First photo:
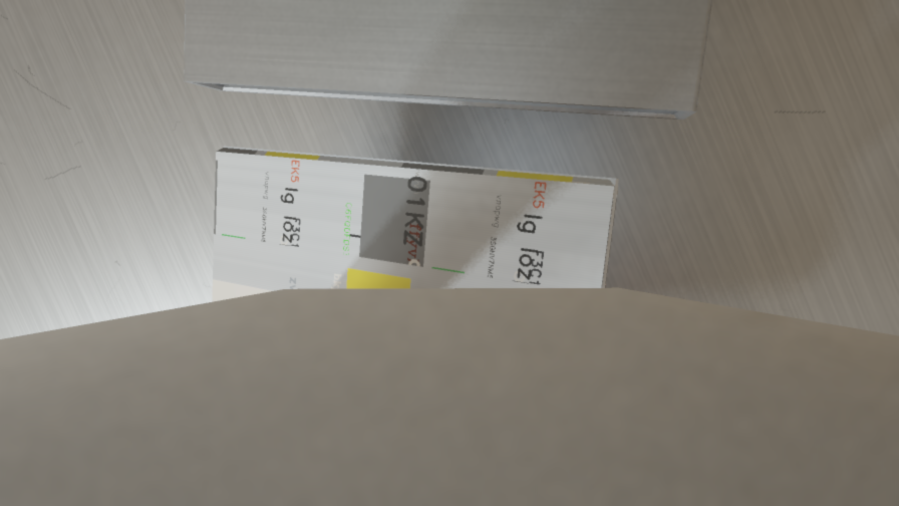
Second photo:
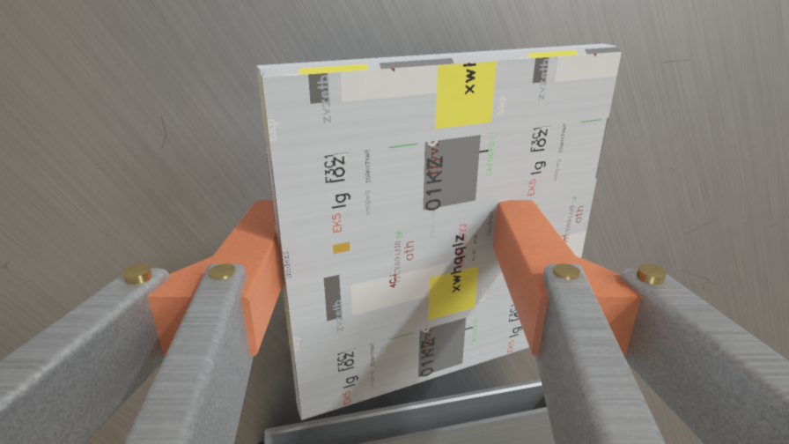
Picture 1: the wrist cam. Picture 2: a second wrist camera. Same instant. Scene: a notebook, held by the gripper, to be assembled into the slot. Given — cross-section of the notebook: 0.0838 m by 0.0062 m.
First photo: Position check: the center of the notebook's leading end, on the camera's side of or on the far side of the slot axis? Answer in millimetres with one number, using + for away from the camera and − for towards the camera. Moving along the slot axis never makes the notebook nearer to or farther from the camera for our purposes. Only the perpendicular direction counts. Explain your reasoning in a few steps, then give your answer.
The first photo: leading end at (394, 160), slot at (423, 99)
The second photo: leading end at (442, 369), slot at (425, 416)
Let g be the gap along the axis, d the offset away from the first photo's camera, and s the offset to the right in the first photo
s ≈ -4.6 mm
In the first photo it looks 11.8 mm out along the axis: 0.99 g + 0.12 d = 11.8
In the second photo it looks 13.1 mm out along the axis: 0.67 g + 0.74 d - 0.01 s = 13.1
Solving: g = 11.0 mm, d = 7.7 mm
Final answer: 7.7
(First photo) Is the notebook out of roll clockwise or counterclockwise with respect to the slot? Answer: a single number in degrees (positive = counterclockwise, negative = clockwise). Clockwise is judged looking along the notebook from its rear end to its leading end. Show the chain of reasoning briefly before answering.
Across its leading end, its midline runs from (228, 146) to (614, 178)
Matched to the slot, that would run from (205, 144) to (615, 179)
So it's rolled about 10° counterclockwise
Final answer: 10
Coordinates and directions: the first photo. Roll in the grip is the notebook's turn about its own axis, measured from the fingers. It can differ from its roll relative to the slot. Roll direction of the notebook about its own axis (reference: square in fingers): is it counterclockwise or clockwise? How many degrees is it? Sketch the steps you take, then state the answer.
Across its leading end, its midline runs from (228, 146) to (614, 178)
Square in the fingers, that would run from (179, 141) to (606, 178)
So it's rolled about 23° counterclockwise
Final answer: Counterclockwise, 23°
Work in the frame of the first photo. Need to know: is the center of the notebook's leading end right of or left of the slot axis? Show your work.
Leading end at (394, 160), slot at (423, 99)
Gap along the axis ≈ 11.0 mm
Pushed straight in, it lands at (398, 102)
Its miss has a component of 25.0 px left
Scale that way ≈ 5.44 px/mm
Offset = 25.0 / 5.44 = 4.6 mm
Final answer: Left
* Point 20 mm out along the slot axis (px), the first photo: (415, 211)
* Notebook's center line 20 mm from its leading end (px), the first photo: (387, 262)
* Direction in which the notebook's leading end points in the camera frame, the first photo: [0.09, -0.99, -0.14]
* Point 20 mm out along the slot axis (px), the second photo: (427, 363)
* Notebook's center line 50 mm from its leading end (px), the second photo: (451, 213)
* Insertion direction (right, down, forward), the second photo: [0.00, 0.89, 0.45]
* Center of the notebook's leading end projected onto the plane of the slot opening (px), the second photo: (440, 397)
